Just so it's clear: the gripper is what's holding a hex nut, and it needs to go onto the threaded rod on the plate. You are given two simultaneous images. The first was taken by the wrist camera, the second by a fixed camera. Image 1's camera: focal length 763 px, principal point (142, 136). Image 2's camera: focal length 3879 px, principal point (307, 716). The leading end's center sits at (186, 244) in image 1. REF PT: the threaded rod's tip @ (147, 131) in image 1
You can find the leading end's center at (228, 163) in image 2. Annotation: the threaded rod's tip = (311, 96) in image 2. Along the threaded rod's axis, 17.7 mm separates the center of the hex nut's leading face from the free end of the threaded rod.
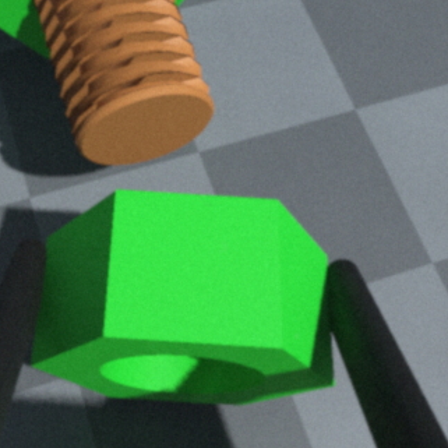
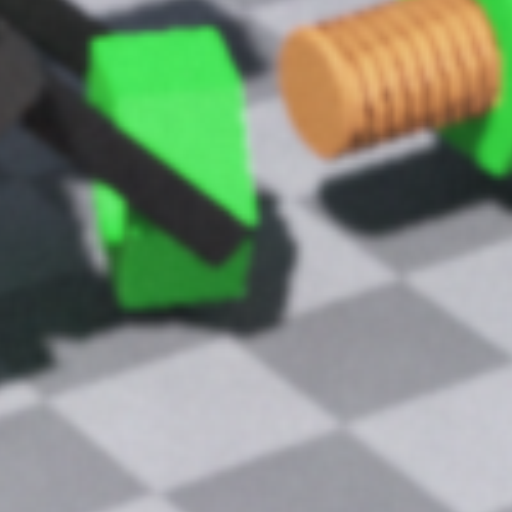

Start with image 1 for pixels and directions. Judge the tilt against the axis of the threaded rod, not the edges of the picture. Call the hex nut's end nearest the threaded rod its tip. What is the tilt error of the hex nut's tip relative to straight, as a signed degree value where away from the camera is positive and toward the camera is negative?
+6°
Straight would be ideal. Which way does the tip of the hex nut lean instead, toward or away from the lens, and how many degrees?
Away from the lens, 6°
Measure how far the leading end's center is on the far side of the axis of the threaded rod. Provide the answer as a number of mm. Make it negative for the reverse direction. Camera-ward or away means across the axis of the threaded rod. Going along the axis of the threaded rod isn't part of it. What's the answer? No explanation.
7
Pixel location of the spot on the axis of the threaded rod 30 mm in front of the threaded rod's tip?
(206, 310)
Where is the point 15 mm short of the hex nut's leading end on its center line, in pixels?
(183, 339)
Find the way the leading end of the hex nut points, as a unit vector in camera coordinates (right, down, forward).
[0.06, -0.87, 0.49]
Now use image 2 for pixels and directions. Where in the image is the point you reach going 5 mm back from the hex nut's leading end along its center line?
(199, 166)
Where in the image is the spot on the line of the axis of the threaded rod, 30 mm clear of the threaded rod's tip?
(158, 142)
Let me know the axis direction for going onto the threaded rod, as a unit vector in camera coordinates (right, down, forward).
[0.85, -0.32, 0.42]
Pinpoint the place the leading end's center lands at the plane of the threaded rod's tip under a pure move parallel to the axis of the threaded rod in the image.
(317, 136)
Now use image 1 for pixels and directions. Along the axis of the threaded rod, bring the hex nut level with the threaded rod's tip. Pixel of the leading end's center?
(155, 148)
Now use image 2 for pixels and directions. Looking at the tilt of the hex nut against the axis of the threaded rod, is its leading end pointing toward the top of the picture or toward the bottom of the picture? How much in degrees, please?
down, 11°
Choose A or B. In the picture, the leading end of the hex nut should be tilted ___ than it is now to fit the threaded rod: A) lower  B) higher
B
